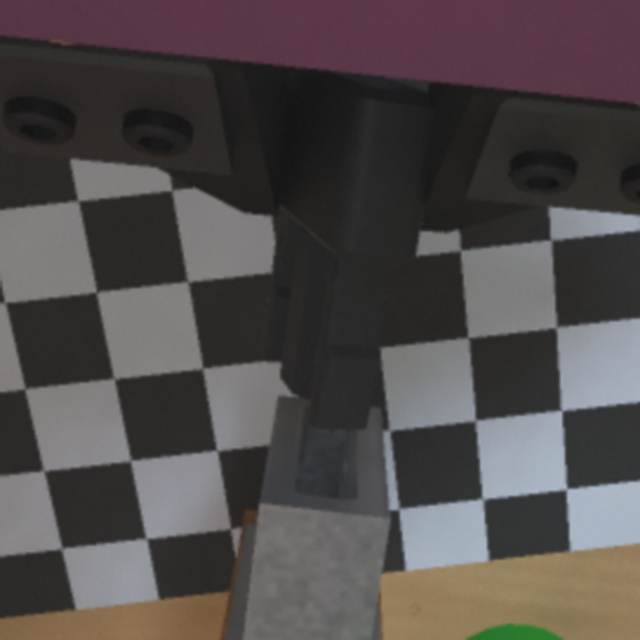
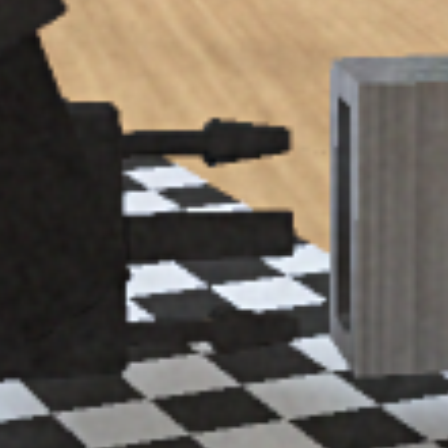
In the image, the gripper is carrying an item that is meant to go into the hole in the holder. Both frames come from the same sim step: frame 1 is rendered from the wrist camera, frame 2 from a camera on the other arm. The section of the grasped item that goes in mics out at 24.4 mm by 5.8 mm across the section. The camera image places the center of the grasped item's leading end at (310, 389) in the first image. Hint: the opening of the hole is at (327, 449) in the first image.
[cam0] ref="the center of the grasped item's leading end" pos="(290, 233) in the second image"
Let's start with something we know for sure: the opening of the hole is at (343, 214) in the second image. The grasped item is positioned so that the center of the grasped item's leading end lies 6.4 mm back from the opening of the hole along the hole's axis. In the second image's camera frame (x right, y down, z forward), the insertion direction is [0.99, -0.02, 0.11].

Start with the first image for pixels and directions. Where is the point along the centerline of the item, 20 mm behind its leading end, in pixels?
(335, 210)

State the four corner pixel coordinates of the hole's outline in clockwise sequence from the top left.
(302, 407), (355, 413), (357, 501), (294, 493)

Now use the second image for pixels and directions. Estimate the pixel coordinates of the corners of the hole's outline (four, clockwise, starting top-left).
(337, 93), (351, 107), (349, 337), (335, 317)

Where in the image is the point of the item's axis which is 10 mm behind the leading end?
(196, 236)

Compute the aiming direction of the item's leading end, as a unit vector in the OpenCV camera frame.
[0.99, -0.01, 0.10]

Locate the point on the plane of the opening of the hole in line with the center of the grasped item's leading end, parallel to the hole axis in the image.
(349, 231)

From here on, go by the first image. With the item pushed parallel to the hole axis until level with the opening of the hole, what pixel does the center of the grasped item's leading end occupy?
(303, 443)

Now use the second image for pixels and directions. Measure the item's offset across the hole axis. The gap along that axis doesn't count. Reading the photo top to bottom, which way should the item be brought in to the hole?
Toward the top

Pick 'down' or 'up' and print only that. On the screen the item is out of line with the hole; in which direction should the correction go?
up

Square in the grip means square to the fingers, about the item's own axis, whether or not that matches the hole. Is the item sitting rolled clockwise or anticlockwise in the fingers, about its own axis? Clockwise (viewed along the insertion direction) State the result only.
anticlockwise

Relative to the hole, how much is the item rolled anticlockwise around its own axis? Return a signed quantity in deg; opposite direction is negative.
18

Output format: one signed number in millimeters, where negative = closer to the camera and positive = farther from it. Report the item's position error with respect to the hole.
-2

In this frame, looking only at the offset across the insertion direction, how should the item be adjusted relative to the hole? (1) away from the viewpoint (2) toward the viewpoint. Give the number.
1

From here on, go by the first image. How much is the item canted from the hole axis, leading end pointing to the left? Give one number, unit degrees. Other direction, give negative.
0

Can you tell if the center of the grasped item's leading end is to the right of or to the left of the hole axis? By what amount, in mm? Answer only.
3 mm left

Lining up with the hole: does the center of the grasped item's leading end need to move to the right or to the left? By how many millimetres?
3 mm right
